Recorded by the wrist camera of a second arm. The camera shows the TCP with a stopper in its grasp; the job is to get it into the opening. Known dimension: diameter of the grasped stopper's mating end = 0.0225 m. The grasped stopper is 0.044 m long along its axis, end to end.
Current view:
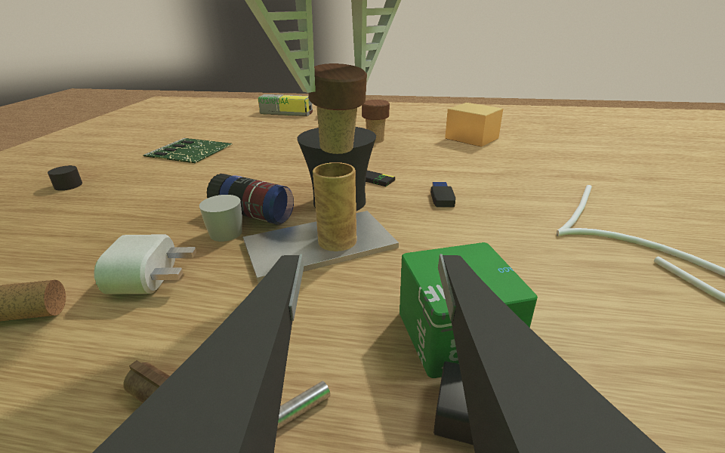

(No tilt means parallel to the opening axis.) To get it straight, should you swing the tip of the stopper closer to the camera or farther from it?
closer

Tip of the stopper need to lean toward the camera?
Yes

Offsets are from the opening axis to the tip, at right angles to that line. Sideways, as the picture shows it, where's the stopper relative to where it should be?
Too far right

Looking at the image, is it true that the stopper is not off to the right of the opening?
No

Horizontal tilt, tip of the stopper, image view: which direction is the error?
Left

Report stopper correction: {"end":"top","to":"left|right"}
{"end":"top","to":"left"}

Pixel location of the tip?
(336, 146)

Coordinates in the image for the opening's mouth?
(333, 169)

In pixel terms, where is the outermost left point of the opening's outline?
(315, 170)

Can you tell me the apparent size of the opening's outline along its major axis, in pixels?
38 px

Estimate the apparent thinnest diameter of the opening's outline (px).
14 px

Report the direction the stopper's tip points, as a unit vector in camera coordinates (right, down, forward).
[-0.05, 0.80, 0.59]

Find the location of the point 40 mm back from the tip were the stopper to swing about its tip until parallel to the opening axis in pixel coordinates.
(333, 75)
